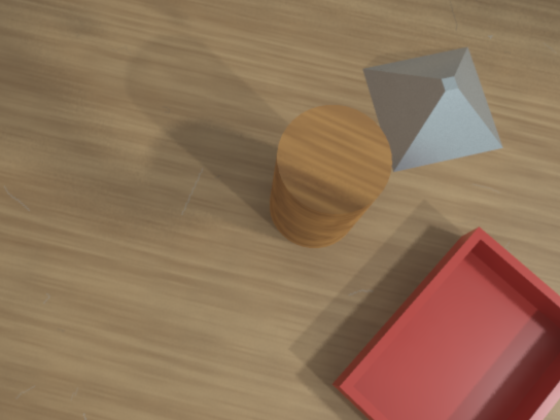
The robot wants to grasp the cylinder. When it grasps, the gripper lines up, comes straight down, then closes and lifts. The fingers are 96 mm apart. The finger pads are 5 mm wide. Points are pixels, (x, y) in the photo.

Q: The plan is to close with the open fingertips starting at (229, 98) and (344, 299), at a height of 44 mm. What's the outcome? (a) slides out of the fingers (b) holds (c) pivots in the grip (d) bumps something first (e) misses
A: a
